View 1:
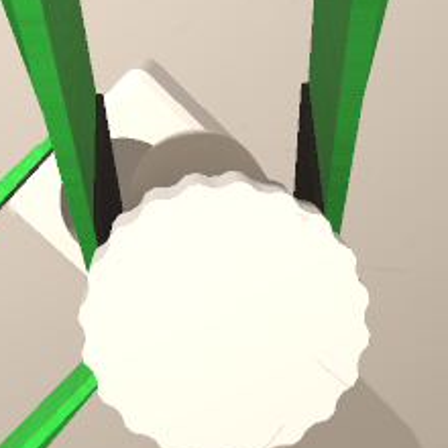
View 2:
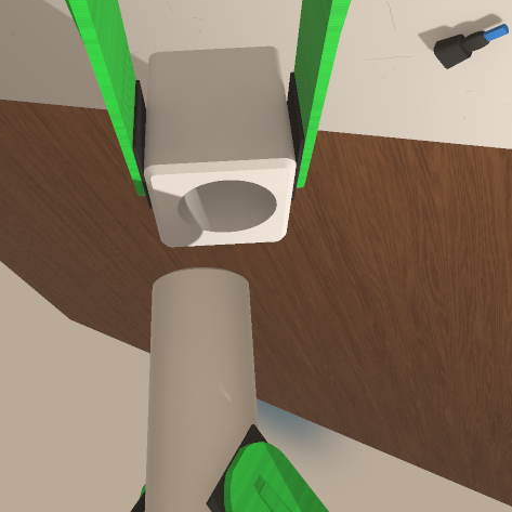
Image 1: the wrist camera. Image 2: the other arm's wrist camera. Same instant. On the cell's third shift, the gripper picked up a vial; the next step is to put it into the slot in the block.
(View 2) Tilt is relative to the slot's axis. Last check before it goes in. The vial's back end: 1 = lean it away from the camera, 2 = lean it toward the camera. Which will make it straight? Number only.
2
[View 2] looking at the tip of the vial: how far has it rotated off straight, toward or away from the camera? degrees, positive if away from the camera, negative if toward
-2°
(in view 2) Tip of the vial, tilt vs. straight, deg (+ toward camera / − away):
2°
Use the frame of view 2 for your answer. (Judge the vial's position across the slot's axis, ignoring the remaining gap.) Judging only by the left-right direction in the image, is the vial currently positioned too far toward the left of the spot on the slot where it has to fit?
Yes
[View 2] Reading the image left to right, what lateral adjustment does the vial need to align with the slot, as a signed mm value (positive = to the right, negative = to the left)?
+8.4 mm
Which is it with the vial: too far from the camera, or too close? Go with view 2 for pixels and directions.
Too far from the camera, 14.5 mm.
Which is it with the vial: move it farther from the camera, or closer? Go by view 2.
Move it closer to the camera, 14.5 mm.
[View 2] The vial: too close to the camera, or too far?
Too far
